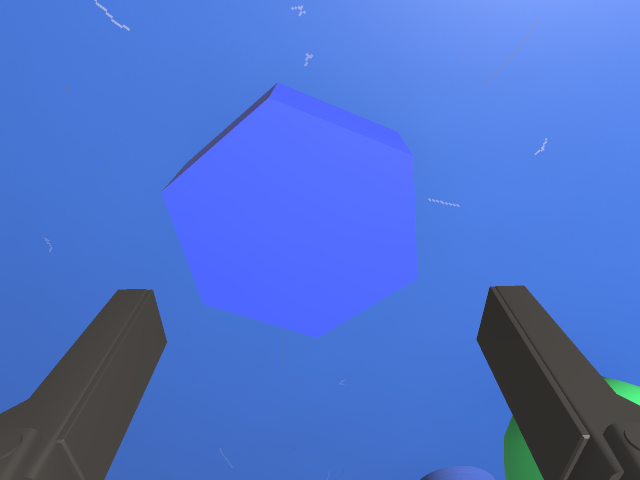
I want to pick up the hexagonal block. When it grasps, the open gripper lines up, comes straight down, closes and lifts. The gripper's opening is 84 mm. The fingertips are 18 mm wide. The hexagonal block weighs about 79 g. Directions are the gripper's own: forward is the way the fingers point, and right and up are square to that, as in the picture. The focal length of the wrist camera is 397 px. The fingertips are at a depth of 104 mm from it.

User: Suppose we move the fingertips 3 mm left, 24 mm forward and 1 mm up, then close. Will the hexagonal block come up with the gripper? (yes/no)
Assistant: yes

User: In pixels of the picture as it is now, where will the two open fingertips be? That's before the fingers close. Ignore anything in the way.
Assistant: [177, 263] and [446, 260]

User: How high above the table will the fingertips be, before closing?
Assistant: 17 mm

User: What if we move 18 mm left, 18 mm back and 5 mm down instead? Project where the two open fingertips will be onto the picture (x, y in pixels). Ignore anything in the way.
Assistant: [56, 387] and [425, 384]
